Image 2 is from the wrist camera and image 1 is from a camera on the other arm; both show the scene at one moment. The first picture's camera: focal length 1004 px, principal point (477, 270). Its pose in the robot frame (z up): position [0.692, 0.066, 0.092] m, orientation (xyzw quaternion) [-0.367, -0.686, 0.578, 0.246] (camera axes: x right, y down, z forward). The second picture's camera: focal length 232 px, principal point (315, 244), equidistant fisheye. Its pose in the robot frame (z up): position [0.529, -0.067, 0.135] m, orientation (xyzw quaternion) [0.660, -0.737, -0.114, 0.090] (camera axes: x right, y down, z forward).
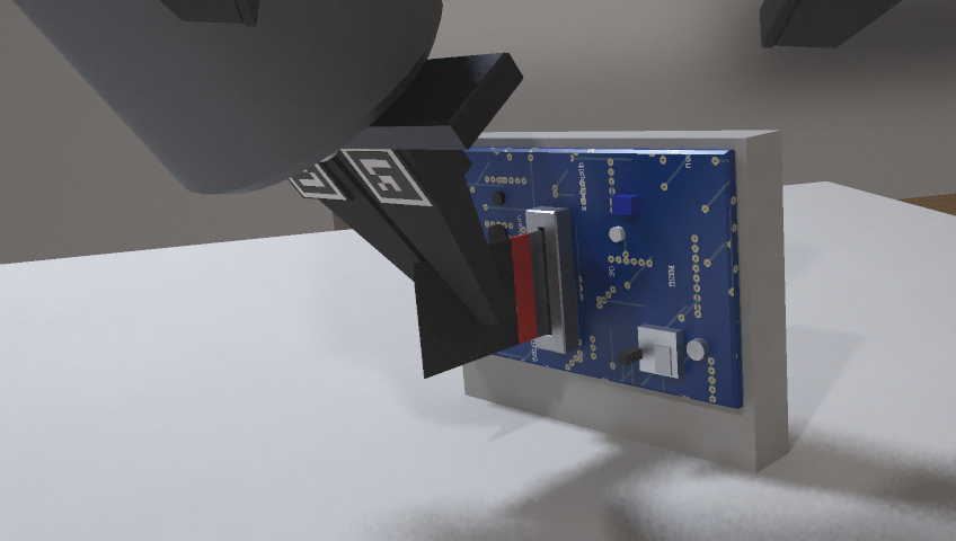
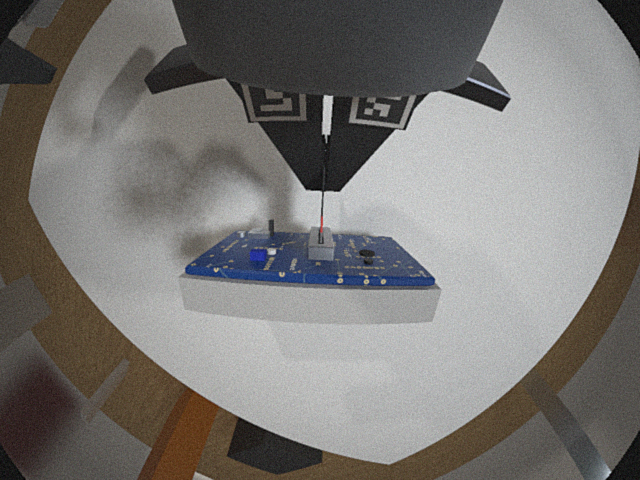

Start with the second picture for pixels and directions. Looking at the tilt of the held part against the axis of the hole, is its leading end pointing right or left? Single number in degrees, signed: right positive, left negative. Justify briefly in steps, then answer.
Leading end at (320, 234)
30 mm back along its center line: (324, 163)
If it were straight, that would be at (324, 163)
The difference has a component of 0.0 px right
At about 2.46 px/mm, that's 0.0 / 2.46 = 0.0 mm
Its tail end leans asin(0.0 / 30) = 0° that way
Answer: 0
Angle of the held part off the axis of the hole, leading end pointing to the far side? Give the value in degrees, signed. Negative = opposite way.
0
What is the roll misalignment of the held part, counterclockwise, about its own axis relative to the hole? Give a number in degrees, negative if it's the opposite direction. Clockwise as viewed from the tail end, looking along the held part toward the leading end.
0
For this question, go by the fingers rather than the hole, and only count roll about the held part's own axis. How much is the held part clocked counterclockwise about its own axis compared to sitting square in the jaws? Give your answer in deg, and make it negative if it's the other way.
0
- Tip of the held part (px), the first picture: (544, 282)
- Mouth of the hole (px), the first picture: (544, 282)
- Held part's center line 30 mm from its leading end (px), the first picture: (449, 312)
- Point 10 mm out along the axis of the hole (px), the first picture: (514, 291)
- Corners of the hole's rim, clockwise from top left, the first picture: (537, 227), (543, 228), (551, 335), (545, 334)
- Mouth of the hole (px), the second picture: (320, 235)
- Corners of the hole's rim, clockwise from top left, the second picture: (319, 228), (322, 228), (323, 243), (318, 243)
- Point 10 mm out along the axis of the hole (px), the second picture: (321, 211)
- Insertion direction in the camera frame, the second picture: [-0.04, 0.96, 0.29]
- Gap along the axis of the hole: 0.2 mm
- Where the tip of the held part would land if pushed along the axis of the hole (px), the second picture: (320, 235)
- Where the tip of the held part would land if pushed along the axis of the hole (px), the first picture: (544, 282)
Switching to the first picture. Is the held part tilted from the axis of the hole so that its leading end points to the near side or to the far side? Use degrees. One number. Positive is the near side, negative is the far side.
0
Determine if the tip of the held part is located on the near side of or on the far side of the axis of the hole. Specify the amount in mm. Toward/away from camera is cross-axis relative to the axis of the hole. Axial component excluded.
0.0 mm
